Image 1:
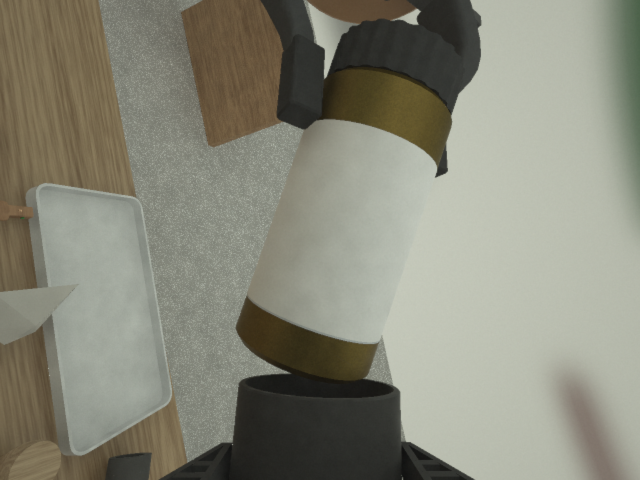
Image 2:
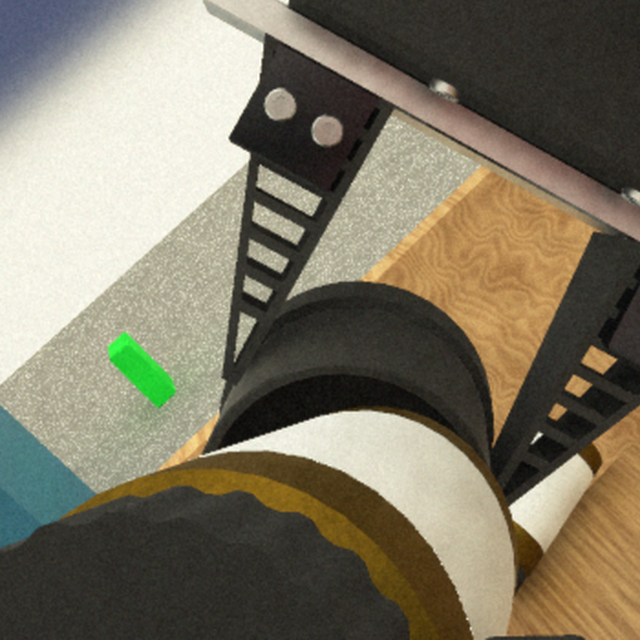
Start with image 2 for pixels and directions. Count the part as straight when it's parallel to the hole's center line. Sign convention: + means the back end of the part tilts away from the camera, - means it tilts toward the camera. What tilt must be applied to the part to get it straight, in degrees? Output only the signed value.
+19
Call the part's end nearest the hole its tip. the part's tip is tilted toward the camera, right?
no
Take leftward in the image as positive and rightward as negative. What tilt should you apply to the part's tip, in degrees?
10°
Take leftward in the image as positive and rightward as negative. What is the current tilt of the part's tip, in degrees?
-10°
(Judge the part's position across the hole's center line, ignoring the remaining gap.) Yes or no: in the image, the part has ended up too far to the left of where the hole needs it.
No
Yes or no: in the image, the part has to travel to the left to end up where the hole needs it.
Yes
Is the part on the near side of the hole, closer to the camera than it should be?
No
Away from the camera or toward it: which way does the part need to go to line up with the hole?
toward
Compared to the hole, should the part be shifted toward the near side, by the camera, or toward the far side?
Toward the near side, 1.3 mm.
